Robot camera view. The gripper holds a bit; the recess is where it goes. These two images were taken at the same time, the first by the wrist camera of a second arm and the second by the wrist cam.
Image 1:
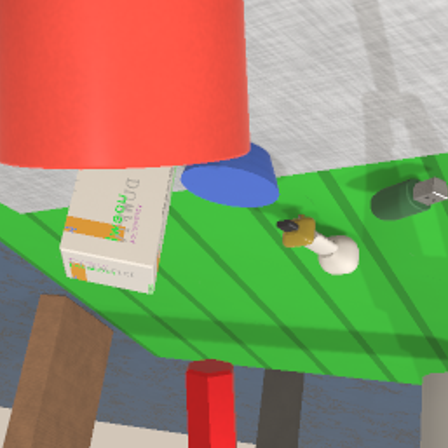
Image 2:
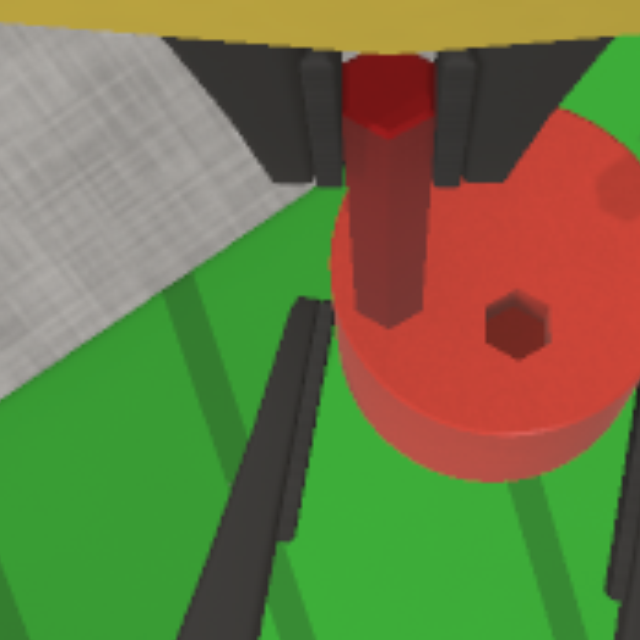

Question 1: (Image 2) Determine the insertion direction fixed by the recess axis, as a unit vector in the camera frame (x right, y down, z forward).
[-0.01, 0.29, 0.96]
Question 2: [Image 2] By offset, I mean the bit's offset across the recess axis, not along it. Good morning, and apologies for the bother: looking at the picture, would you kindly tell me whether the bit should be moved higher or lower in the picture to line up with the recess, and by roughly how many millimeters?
Higher, by 3.2 mm
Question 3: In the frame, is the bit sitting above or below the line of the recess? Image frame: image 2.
Below
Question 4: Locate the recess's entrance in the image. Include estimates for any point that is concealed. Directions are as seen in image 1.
(105, 159)
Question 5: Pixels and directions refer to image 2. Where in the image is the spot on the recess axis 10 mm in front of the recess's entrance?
(523, 304)
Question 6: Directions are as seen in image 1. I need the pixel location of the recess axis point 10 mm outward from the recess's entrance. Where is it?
(108, 228)
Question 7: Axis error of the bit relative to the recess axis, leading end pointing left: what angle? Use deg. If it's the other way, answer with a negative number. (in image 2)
0
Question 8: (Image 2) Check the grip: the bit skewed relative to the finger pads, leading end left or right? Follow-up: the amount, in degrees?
0 degrees
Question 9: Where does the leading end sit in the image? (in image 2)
(388, 293)
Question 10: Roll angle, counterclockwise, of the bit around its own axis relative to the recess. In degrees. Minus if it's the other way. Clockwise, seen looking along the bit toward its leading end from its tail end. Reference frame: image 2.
0
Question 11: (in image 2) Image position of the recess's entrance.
(518, 324)
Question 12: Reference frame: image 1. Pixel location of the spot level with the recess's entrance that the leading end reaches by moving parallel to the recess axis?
(200, 160)
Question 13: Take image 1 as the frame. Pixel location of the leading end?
(209, 365)
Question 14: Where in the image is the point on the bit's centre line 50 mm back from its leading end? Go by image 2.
(388, 137)
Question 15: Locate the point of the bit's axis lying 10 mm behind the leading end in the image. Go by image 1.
(212, 439)
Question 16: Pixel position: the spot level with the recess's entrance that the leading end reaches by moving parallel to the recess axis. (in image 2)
(388, 352)
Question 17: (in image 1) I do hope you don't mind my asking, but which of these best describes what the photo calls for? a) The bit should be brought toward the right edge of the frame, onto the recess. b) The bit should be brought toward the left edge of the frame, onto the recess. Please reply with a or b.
b
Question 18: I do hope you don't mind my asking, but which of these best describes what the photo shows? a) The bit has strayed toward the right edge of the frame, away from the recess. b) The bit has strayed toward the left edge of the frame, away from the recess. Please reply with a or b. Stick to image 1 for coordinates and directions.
a
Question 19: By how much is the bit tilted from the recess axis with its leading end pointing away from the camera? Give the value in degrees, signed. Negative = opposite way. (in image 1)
0
